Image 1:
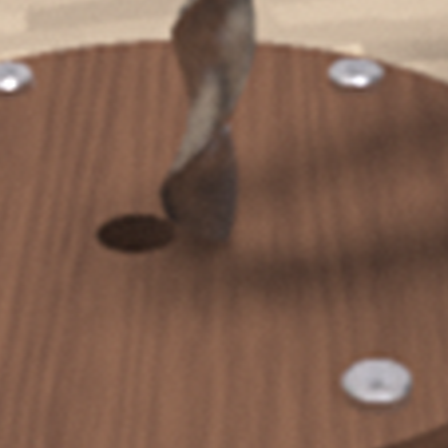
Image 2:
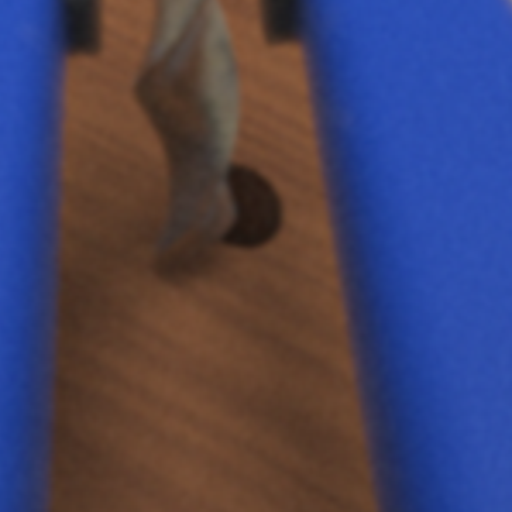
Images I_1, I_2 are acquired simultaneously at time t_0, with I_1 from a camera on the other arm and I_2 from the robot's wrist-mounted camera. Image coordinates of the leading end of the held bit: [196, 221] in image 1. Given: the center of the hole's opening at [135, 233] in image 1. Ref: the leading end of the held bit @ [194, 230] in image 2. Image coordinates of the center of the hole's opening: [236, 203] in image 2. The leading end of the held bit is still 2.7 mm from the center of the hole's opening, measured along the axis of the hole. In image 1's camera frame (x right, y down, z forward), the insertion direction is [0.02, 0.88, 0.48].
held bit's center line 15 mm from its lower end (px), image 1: [205, 115]
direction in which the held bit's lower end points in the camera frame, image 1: [-0.08, 0.74, 0.67]
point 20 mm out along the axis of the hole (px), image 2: [291, 52]
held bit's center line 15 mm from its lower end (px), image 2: [187, 111]
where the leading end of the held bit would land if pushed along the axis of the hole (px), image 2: [187, 250]
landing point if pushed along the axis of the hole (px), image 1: [196, 242]

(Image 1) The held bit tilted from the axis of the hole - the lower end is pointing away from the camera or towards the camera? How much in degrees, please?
14° away

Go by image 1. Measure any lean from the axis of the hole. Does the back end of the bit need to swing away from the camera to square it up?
Yes

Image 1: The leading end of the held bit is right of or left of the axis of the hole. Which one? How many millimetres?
6.6 mm right

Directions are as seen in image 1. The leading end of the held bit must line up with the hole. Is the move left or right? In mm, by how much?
6.6 mm left

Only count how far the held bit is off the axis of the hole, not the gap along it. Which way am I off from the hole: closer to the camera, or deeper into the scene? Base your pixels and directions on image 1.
Closer to the camera.

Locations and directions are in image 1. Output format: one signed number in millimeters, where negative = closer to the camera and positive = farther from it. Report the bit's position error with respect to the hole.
-2.6

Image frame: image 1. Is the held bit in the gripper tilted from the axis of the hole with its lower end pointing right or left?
left

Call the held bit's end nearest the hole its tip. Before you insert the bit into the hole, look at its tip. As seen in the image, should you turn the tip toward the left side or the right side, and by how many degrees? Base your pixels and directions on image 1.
The right side, 5 degrees

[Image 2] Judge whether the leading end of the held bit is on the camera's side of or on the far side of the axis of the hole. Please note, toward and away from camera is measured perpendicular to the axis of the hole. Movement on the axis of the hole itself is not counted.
camera's side

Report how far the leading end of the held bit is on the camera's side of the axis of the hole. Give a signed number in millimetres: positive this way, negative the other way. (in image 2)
6.6

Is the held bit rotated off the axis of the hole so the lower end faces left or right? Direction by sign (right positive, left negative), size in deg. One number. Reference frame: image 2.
14

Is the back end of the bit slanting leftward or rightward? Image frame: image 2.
It slants leftward.
